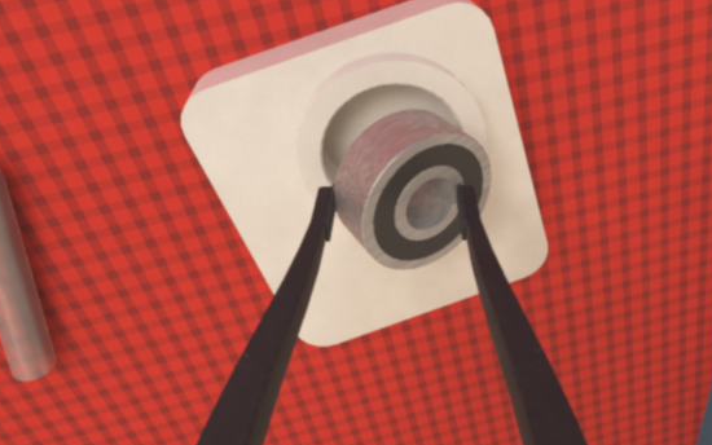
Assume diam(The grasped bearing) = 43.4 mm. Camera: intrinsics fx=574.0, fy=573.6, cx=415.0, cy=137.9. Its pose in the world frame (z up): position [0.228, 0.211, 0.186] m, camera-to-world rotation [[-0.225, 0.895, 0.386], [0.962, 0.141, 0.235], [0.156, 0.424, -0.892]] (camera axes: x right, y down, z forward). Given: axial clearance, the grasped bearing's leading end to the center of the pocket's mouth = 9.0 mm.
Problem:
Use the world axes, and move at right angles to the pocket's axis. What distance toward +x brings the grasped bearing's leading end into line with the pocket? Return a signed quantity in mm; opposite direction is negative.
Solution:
-3.5

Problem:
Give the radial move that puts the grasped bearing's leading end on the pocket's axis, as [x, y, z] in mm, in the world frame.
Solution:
[-3.5, -1.2, 0.0]

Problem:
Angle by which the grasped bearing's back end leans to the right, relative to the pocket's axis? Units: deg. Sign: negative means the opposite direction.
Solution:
+23

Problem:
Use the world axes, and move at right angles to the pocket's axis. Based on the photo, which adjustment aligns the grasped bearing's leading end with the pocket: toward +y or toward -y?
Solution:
-y

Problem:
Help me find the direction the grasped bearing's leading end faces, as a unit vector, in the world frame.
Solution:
[0.05, -0.41, -0.91]

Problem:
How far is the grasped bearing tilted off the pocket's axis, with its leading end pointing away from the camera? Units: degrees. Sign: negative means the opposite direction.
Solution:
-8

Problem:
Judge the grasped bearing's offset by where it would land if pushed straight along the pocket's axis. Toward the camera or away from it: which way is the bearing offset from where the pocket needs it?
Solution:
Away

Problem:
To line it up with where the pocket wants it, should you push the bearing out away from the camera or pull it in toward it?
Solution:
Pull in

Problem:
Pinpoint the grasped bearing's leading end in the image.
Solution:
[399, 176]

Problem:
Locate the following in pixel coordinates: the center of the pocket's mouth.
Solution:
[394, 152]

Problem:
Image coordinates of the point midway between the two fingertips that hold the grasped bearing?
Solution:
[396, 192]

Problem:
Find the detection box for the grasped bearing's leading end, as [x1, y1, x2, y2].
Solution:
[333, 109, 457, 238]

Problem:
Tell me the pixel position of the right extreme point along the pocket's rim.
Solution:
[461, 133]

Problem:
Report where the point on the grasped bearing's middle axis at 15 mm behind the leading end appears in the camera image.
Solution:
[427, 200]

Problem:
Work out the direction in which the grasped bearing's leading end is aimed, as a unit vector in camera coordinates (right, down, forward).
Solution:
[-0.54, -0.40, 0.74]

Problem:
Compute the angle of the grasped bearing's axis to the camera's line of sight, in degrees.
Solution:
44 degrees

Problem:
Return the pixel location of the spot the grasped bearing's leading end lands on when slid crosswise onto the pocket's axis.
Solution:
[397, 165]

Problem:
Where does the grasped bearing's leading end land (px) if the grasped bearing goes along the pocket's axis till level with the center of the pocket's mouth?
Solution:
[395, 162]
